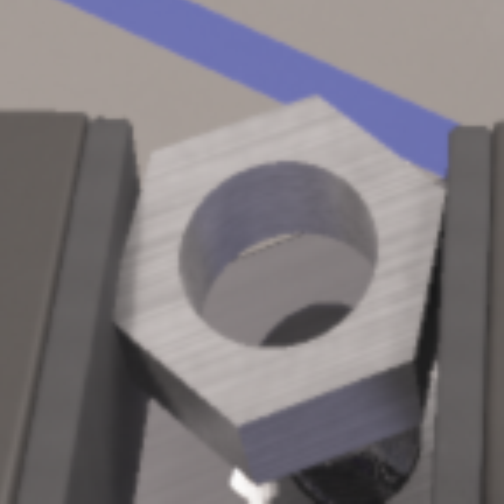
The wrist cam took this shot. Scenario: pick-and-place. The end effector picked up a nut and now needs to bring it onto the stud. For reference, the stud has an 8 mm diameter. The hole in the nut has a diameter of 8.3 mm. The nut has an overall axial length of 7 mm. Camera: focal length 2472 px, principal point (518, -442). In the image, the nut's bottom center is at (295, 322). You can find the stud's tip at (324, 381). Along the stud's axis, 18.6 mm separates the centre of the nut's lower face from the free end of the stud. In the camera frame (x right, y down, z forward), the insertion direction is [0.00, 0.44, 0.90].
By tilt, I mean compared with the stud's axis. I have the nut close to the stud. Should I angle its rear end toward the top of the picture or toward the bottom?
Bottom
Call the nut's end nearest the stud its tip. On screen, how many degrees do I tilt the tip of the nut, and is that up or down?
15°, up
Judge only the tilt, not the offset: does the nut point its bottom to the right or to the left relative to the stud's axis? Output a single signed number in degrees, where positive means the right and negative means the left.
2
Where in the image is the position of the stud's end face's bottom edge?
(322, 462)
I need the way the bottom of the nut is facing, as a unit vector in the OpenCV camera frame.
[0.03, 0.66, 0.75]
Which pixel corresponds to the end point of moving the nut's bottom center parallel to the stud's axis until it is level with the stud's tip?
(324, 381)
